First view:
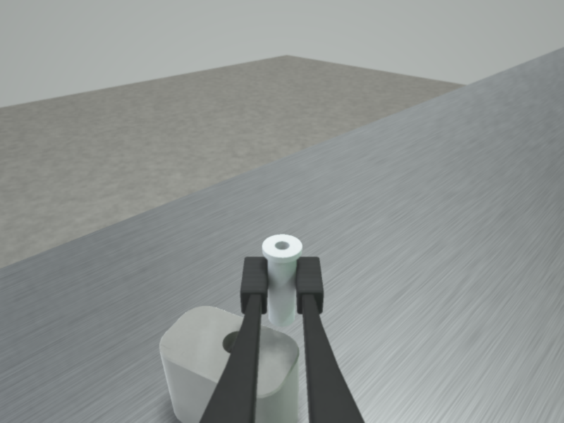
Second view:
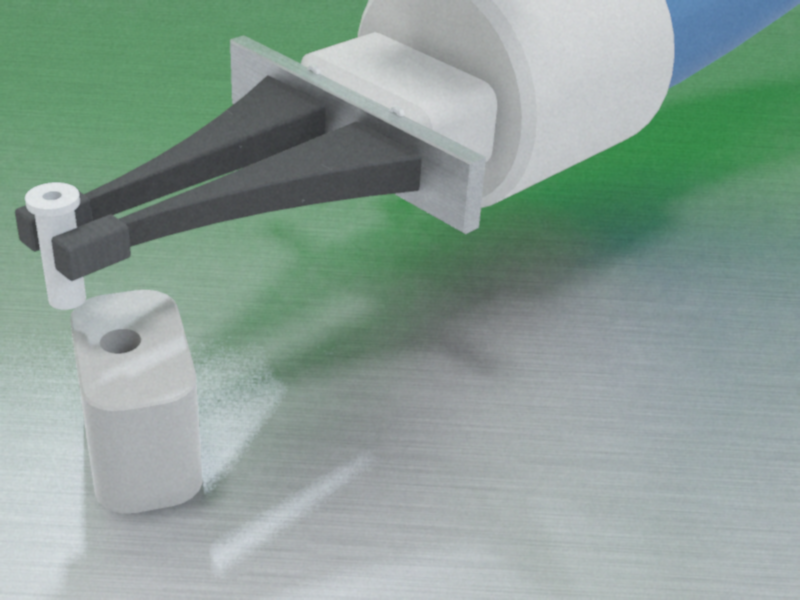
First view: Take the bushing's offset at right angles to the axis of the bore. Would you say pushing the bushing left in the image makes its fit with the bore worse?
No
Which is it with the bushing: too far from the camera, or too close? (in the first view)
Too far from the camera, 3 mm.
